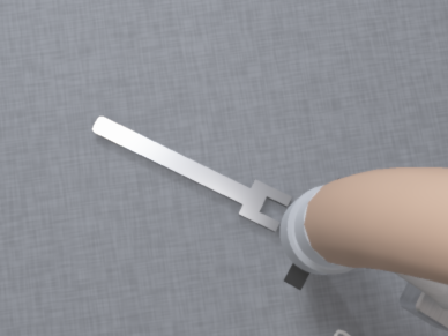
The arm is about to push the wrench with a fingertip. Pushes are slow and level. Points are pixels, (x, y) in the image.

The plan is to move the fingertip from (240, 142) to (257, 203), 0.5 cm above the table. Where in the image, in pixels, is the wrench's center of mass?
(197, 173)

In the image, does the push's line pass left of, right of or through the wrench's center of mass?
Right of it

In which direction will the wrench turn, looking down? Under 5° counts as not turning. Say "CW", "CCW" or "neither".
CW
